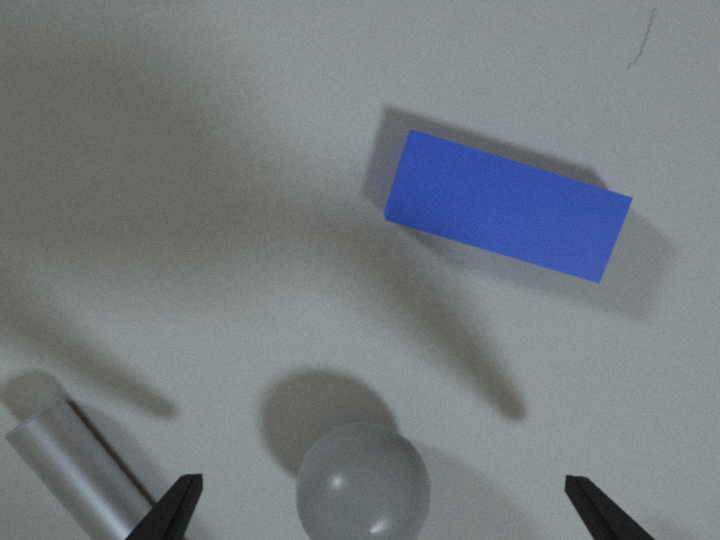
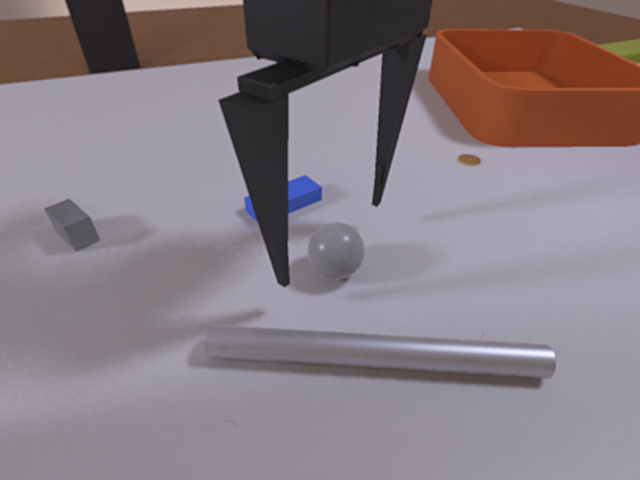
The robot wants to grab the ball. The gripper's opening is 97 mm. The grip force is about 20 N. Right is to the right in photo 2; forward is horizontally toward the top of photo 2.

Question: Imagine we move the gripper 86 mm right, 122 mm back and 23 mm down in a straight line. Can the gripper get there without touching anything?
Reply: No
